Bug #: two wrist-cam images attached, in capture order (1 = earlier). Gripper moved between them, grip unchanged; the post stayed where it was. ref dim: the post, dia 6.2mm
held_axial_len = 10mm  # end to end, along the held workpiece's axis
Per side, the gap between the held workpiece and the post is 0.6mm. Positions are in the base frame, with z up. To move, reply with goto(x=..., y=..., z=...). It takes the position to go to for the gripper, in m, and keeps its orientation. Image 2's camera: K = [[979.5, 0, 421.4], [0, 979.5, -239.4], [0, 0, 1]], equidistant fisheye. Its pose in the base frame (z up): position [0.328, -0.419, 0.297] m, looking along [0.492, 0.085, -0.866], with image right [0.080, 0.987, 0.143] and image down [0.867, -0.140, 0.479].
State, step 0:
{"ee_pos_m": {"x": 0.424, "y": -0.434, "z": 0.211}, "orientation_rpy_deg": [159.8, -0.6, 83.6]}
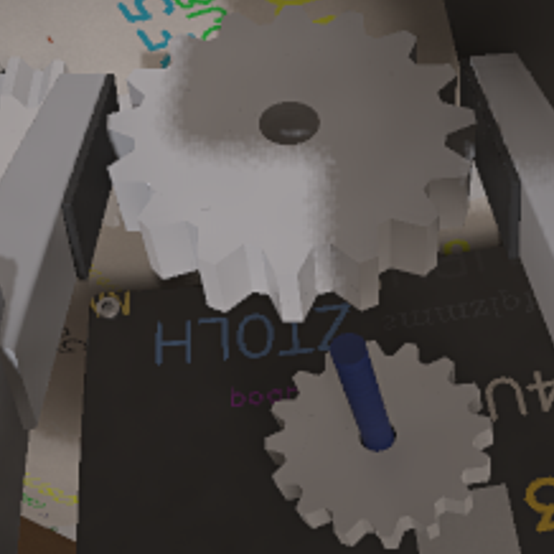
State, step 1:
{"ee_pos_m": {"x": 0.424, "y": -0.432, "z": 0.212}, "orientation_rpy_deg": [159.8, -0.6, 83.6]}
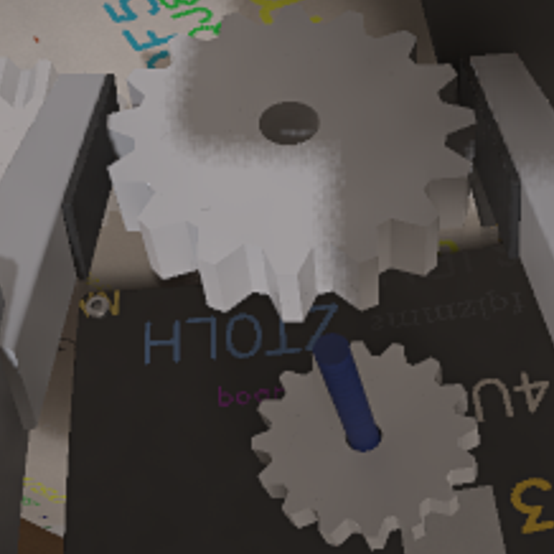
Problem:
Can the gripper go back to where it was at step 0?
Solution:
goto(x=0.424, y=-0.434, z=0.211)

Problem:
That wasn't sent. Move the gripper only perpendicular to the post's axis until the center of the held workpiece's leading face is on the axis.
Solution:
goto(x=0.424, y=-0.435, z=0.212)
